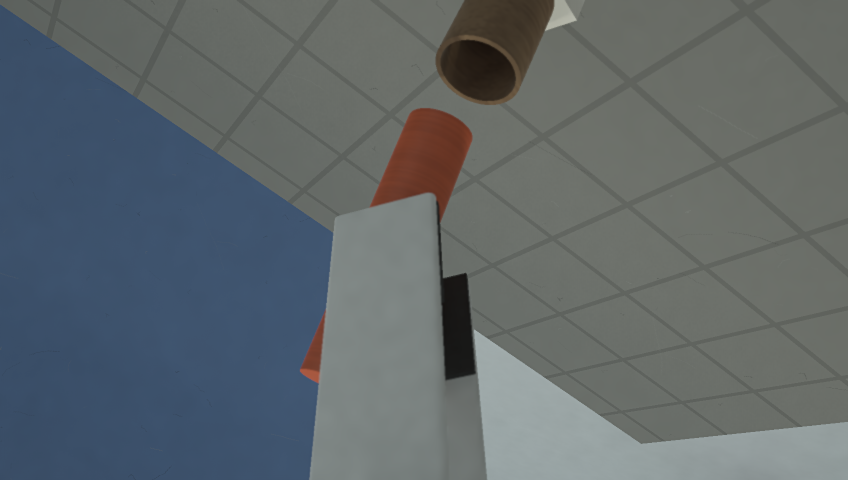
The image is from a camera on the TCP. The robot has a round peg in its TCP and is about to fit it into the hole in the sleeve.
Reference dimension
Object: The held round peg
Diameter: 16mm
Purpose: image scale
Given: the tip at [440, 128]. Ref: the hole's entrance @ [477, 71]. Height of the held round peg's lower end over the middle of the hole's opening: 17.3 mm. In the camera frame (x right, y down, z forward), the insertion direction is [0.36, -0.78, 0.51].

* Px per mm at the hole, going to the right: 4.2
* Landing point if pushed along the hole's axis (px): [465, 78]
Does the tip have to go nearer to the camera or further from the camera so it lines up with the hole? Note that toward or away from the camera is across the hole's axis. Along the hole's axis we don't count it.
Nearer
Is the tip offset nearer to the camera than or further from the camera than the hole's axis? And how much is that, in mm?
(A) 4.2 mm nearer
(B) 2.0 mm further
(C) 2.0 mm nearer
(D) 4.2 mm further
D
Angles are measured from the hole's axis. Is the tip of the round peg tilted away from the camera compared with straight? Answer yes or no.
no
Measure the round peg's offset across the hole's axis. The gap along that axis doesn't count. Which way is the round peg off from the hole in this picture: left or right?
left
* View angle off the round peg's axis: 61 deg
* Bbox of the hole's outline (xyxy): [440, 39, 515, 101]
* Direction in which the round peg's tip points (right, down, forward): [0.34, -0.87, 0.36]
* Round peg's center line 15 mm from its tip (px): [418, 182]
